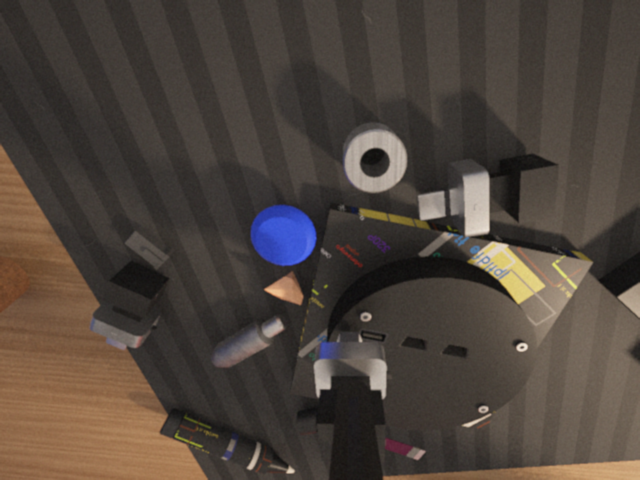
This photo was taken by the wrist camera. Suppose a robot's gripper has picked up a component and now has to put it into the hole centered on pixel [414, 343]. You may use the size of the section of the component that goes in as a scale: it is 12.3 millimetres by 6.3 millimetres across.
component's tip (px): (349, 336)
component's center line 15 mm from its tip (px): (349, 360)
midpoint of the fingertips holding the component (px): (353, 407)
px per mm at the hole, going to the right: 2.0
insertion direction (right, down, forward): [0.06, -0.45, 0.89]
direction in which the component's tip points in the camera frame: [0.06, -0.45, 0.89]
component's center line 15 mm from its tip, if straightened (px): (349, 360)
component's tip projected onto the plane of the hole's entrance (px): (349, 332)

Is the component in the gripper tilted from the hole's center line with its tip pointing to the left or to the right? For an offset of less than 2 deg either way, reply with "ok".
ok

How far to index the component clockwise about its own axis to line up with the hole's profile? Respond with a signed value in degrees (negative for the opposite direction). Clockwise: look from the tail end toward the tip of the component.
15

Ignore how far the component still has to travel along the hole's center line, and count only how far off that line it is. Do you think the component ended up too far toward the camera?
Yes

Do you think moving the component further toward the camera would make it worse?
Yes

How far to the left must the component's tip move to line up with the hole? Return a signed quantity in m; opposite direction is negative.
-0.0312

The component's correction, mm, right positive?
31.2 mm

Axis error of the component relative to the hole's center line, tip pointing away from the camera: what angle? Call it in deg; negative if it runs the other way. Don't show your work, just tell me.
0
